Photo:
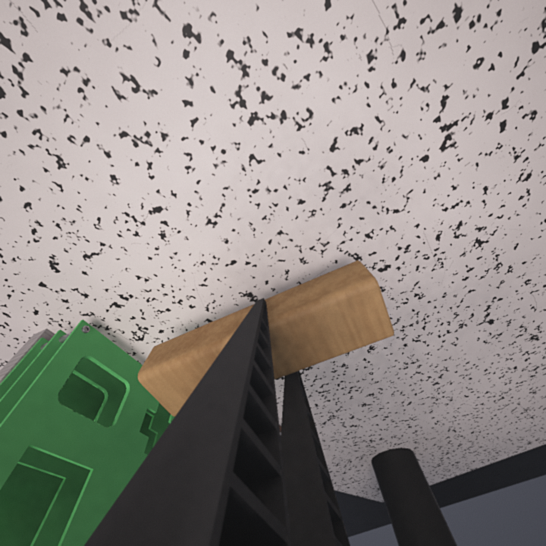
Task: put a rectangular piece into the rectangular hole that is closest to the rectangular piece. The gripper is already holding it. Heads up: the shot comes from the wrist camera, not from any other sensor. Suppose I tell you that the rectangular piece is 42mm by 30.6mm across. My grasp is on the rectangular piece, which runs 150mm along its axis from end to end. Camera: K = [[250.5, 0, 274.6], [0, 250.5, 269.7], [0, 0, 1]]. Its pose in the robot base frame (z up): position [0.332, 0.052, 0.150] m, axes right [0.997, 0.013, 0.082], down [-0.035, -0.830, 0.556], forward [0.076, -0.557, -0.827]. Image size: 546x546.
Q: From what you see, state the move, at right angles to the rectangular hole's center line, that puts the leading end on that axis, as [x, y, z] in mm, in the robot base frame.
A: [-5.1, 11.0, 0.0]
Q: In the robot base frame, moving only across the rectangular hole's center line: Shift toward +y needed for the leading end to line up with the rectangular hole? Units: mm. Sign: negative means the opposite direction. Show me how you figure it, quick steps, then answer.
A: Move toward the bottom of the picture ≈ -8.4 mm, along [0.29, -0.63, 0.72]
Move further from the camera ≈ -8.8 mm, along [0.30, -0.66, -0.69]
y: -8.4 × -0.63 + -8.8 × -0.66 = 11.1 mm
So: +11.1
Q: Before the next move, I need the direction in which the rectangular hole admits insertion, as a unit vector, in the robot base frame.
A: [-0.91, -0.42, 0.00]
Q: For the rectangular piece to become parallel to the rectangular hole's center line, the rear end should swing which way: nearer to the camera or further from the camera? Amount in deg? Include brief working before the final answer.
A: If it were straight, the rectangular piece would be seen about 51° from end-on
It's seen about 52° from end-on
Its rear end leans 52 - 51 = 1° further from the camera, so its leading end points nearer to the camera
So: Nearer, 1 degree
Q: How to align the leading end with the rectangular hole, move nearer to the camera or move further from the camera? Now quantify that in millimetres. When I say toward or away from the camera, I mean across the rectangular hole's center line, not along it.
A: Nearer, 8.8 mm
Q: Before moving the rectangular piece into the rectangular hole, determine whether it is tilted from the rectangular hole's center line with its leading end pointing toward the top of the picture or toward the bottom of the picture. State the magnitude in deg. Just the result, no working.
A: Down, 1 degree
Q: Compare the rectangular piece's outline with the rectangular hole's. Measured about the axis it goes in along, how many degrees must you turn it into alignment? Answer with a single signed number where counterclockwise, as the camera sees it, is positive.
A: +10 degrees
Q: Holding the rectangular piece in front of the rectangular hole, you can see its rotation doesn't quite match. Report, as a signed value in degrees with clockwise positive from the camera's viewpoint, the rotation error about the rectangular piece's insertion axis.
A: +10 degrees
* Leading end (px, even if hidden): (164, 380)
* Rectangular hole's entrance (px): (98, 391)
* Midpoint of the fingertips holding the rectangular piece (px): (276, 328)
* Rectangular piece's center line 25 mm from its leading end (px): (195, 367)
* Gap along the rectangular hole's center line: 44.1 mm
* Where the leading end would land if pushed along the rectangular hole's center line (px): (112, 399)
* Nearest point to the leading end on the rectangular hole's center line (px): (152, 371)
